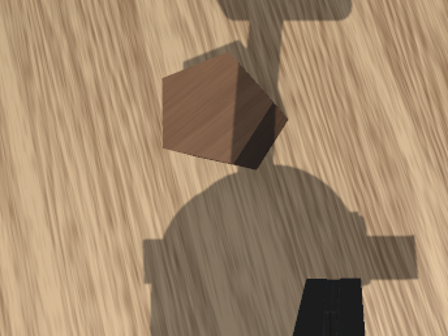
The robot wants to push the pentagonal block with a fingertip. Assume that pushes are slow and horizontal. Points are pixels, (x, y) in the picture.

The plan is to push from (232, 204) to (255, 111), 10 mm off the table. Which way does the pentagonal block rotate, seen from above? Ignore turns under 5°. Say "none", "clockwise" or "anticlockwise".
anticlockwise
